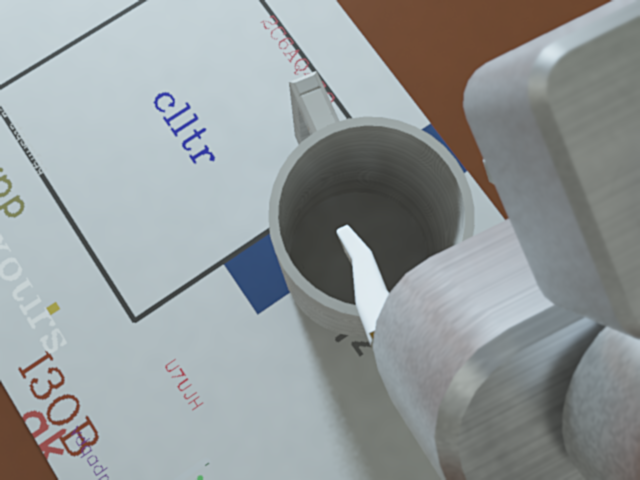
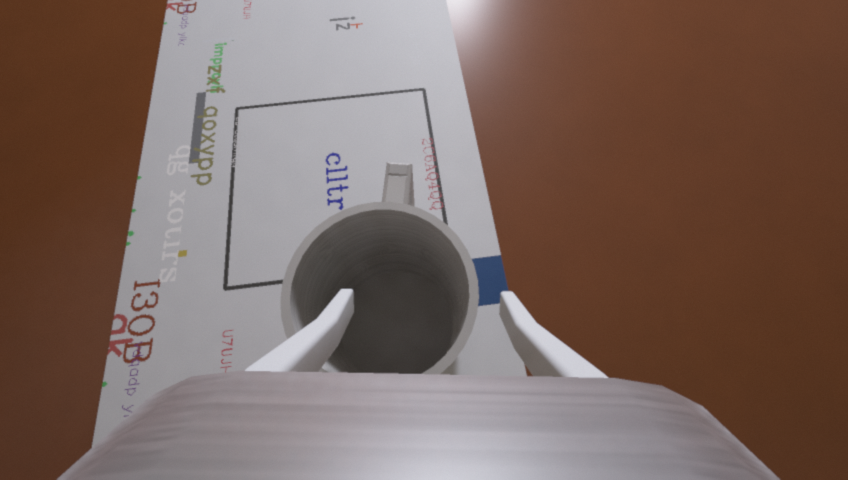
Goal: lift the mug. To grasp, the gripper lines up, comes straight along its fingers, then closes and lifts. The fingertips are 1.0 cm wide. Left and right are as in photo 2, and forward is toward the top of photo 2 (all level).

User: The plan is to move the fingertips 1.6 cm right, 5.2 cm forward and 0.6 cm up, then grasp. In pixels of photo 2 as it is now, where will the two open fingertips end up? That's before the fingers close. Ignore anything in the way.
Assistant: (398, 170) and (532, 172)

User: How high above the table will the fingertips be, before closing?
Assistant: 10.0 cm

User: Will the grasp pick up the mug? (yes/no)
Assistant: no
